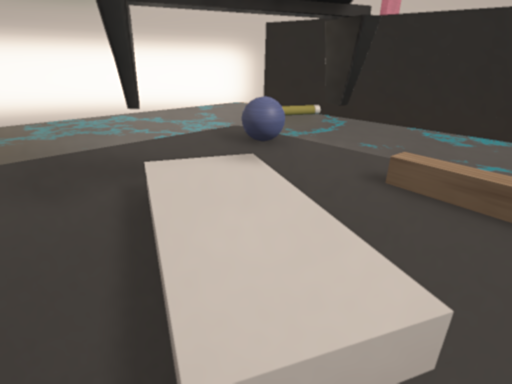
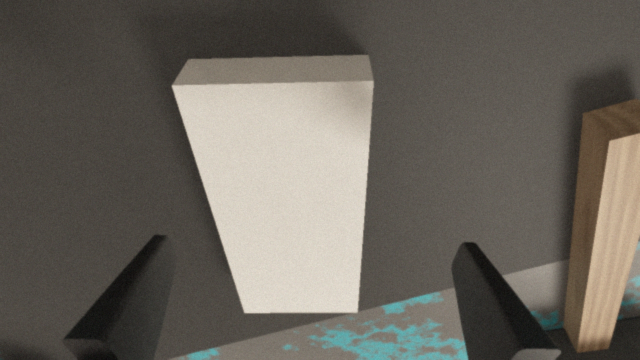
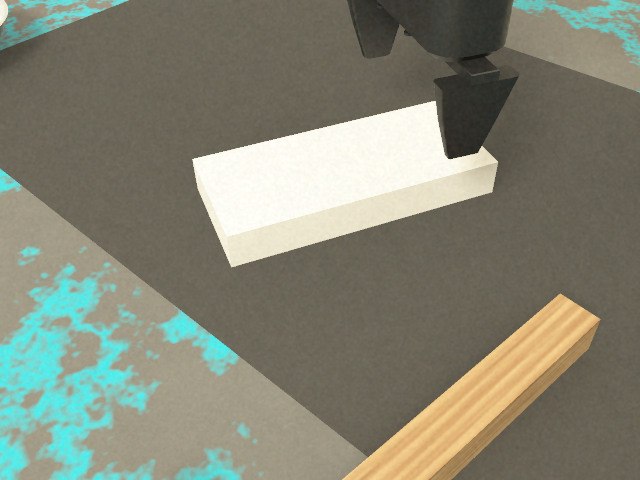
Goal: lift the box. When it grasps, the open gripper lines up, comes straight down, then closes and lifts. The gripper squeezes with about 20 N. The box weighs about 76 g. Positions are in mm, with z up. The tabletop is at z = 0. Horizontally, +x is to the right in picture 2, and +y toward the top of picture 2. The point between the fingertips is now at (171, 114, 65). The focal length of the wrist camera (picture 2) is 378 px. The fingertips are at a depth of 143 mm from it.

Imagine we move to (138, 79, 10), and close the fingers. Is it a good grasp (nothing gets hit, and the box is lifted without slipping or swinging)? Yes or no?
No

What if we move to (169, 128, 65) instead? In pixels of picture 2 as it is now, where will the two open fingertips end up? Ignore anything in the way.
(159, 223) and (460, 230)

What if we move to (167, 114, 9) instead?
(200, 155) and (417, 161)

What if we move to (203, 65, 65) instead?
(270, 314) and (499, 320)

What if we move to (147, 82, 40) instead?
(157, 246) and (377, 251)

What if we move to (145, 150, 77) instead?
(42, 203) and (408, 212)

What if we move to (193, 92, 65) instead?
(240, 281) and (496, 287)

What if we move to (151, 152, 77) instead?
(61, 197) and (431, 206)
